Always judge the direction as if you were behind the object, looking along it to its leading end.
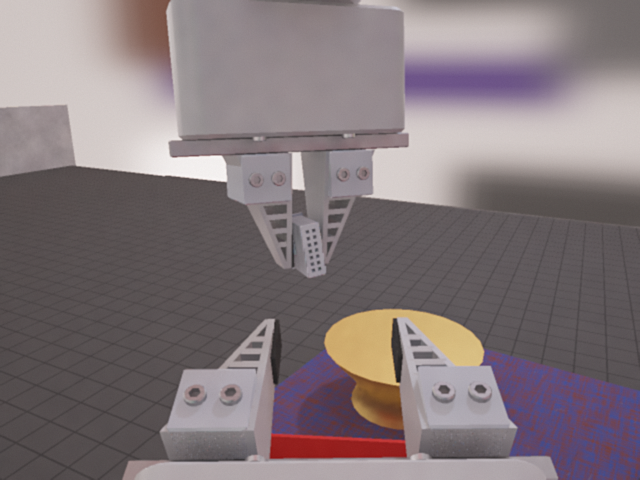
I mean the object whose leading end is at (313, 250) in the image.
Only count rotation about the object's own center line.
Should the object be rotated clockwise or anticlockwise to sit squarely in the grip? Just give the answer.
anticlockwise

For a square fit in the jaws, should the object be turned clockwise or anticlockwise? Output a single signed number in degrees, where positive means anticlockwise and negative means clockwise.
7
